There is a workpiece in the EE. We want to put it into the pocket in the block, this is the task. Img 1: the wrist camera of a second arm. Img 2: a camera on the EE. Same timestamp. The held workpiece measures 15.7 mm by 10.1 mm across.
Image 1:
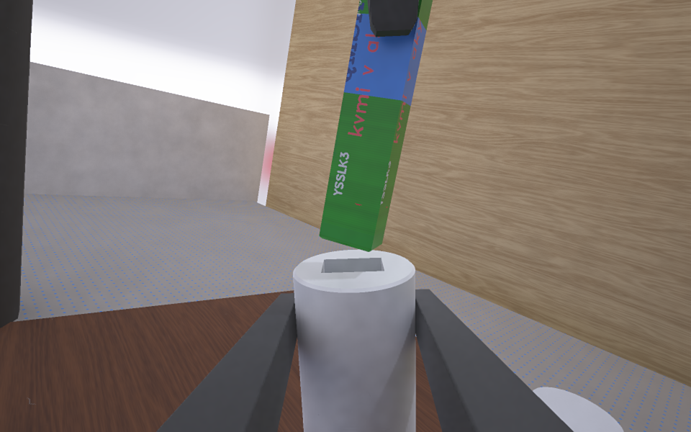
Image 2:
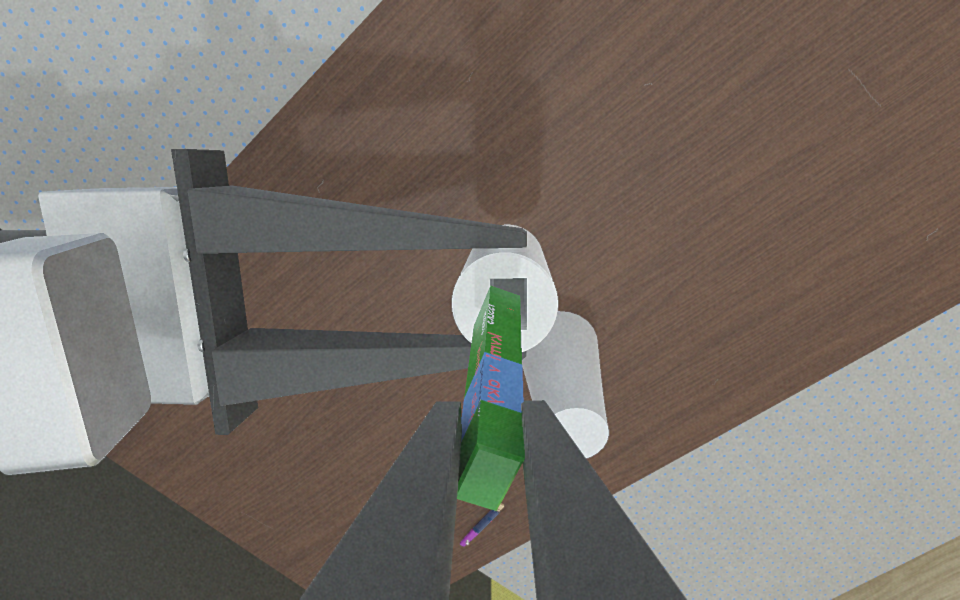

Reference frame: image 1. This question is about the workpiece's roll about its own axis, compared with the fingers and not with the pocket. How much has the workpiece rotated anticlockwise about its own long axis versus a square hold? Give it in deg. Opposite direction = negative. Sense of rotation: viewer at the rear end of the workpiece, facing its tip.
-21.4
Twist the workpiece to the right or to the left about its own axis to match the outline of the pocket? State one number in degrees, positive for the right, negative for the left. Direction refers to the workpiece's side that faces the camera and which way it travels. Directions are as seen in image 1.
21.9
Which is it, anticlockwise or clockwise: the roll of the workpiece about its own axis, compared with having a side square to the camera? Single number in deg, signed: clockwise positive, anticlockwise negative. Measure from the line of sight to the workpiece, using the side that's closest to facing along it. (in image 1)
19.0
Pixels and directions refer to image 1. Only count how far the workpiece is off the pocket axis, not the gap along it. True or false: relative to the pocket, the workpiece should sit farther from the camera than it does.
True
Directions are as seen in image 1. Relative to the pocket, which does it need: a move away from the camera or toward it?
away
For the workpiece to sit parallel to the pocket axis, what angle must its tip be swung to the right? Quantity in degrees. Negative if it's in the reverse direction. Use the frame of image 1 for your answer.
12.5
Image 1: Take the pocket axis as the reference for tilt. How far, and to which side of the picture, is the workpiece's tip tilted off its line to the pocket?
12.5° to the left
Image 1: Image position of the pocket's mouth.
[352, 264]
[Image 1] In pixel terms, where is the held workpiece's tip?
[350, 242]
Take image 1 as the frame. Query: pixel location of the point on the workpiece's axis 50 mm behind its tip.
[385, 59]
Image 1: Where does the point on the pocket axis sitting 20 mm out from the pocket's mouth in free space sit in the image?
[350, 198]
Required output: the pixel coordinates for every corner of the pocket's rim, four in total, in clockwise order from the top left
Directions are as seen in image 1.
[323, 259], [381, 257], [384, 271], [320, 273]
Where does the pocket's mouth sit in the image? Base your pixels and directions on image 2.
[508, 304]
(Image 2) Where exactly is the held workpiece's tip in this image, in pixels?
[496, 310]
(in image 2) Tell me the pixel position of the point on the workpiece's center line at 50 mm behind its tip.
[491, 407]
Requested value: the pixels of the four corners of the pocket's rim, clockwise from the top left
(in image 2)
[489, 278], [527, 278], [527, 330], [490, 330]
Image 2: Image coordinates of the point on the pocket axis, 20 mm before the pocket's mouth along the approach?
[508, 321]
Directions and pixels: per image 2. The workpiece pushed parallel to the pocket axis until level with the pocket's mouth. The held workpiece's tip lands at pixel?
[497, 303]
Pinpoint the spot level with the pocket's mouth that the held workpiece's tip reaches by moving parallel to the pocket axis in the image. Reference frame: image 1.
[351, 269]
